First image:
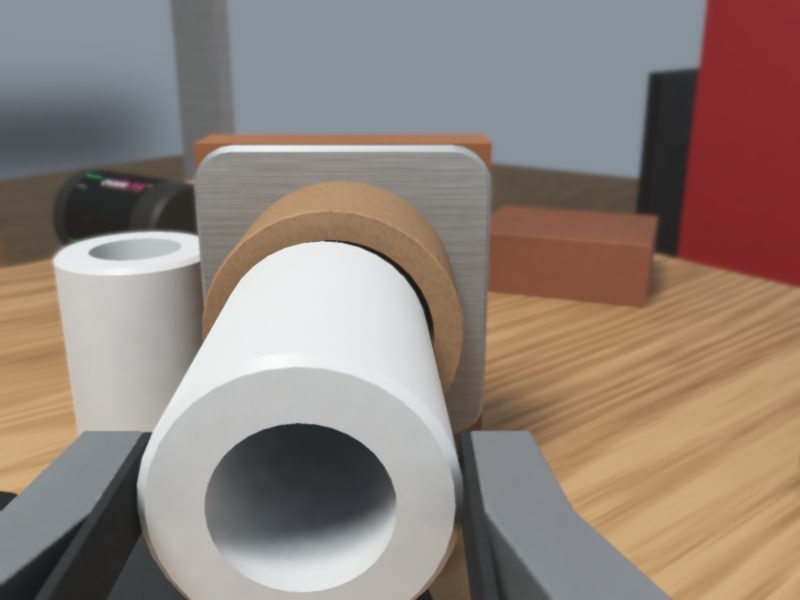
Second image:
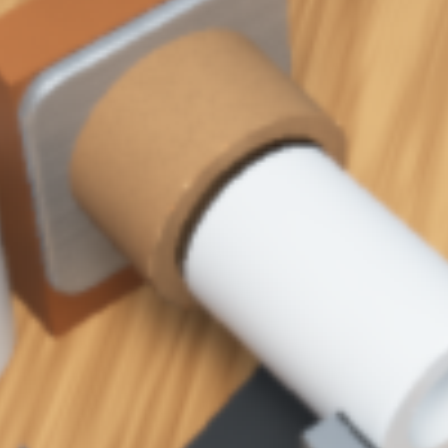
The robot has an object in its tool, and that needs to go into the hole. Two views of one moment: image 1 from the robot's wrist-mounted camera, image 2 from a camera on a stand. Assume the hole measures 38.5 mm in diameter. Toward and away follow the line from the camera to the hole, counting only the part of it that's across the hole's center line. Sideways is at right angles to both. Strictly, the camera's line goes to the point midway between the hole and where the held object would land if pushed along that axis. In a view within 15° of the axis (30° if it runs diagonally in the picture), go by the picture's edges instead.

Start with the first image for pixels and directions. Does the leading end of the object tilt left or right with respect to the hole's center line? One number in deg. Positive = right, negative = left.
-2

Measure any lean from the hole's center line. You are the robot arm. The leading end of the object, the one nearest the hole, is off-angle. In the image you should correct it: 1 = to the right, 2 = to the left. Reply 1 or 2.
1

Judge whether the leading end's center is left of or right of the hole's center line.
left

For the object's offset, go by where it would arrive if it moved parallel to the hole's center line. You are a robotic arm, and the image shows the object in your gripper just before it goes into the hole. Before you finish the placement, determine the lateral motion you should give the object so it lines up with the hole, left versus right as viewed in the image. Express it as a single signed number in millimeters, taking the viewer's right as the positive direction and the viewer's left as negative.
+1.3 mm

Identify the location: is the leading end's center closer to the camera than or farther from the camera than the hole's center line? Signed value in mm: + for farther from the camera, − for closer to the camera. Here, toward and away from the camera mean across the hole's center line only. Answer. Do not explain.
-0.5

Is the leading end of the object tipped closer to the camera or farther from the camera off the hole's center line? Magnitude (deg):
2° farther
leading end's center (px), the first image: (324,343)
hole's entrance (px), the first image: (333,338)
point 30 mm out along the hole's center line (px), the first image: (317,408)
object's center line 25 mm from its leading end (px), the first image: (317,398)
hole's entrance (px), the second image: (252,212)
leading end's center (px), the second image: (261,226)
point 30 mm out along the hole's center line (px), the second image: (345,307)
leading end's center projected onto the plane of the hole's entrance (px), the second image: (248,212)
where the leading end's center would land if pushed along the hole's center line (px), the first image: (326,334)

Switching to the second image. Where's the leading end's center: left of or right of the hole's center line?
left

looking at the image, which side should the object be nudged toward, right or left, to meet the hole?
right

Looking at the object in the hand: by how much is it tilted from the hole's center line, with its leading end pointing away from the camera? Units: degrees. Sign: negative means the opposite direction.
0
